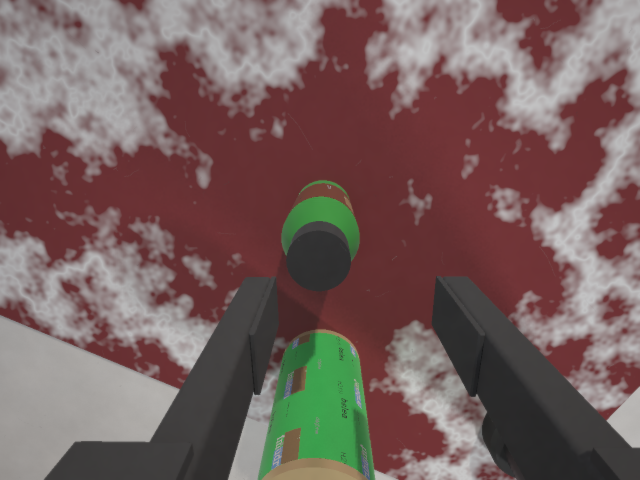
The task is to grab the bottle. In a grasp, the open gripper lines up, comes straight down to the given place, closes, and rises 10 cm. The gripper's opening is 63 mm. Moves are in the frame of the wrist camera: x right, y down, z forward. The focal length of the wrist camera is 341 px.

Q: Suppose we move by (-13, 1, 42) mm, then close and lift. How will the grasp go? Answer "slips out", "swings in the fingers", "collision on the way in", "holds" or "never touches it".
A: slips out

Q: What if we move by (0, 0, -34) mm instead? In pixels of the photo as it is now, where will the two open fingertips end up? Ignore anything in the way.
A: (264, 320) and (470, 320)

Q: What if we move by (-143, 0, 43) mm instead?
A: (19, 286) and (135, 286)
